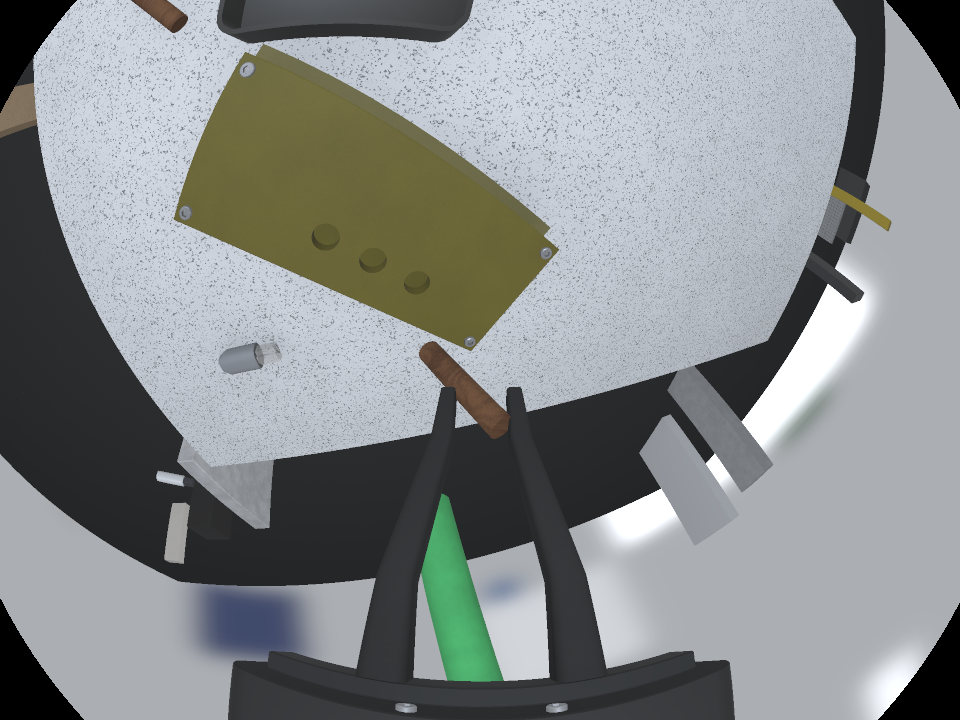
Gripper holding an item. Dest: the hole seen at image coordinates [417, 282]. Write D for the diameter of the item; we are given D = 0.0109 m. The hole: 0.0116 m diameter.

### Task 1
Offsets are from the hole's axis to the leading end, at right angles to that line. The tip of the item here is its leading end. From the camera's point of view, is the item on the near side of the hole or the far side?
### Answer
The far side.

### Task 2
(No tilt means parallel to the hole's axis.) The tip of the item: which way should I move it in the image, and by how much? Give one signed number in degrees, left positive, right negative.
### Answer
-20°
